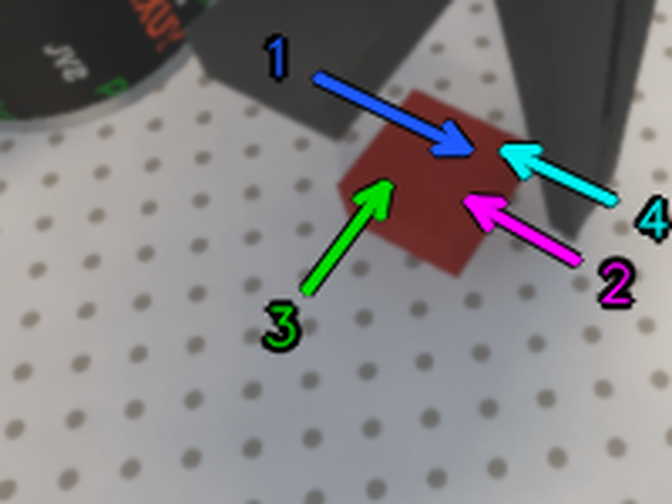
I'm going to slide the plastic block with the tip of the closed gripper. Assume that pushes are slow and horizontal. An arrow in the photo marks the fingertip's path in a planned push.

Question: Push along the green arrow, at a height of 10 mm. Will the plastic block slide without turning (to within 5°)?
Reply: No

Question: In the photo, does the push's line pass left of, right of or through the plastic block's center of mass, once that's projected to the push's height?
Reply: Left of it

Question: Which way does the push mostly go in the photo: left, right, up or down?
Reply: up

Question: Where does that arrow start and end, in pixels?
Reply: From (307, 289) to (385, 186)
